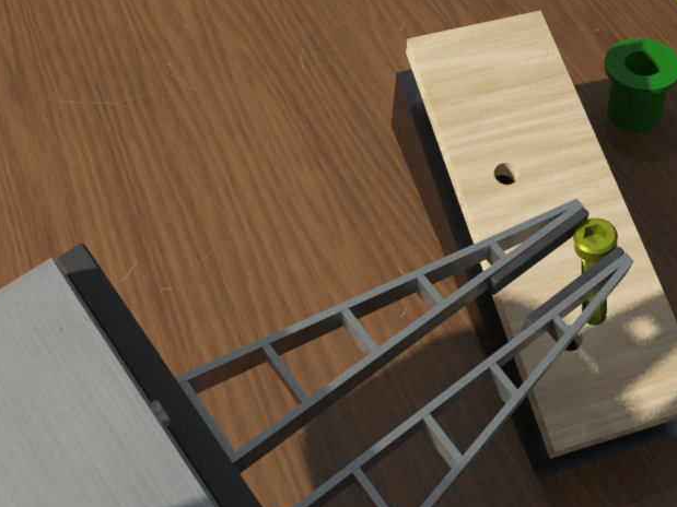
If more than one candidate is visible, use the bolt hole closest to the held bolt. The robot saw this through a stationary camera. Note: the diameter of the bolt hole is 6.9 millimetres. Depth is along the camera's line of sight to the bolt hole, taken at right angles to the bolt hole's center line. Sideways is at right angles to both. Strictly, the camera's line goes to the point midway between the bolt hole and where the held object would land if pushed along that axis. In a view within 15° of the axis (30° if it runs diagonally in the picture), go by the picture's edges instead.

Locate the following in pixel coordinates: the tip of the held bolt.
x=594, y=315
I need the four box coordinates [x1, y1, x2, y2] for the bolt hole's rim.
[555, 325, 582, 351]
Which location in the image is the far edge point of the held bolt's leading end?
x=599, y=305
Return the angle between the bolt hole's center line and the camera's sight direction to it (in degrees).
21.8
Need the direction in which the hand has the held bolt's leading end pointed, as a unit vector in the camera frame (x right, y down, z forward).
[0.10, 0.64, 0.76]
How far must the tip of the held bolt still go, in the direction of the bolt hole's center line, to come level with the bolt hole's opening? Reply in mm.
22.4 mm
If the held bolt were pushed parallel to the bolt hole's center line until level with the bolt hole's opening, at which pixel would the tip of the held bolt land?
x=575, y=345
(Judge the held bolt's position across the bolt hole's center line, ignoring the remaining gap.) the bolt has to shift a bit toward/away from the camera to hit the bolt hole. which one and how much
away, 0.8 mm
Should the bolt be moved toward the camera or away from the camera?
away from the camera
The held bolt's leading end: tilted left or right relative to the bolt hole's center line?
right
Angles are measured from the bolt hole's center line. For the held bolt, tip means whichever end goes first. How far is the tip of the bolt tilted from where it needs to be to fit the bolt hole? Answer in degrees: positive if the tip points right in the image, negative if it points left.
+14.7°
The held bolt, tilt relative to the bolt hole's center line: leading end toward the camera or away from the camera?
toward
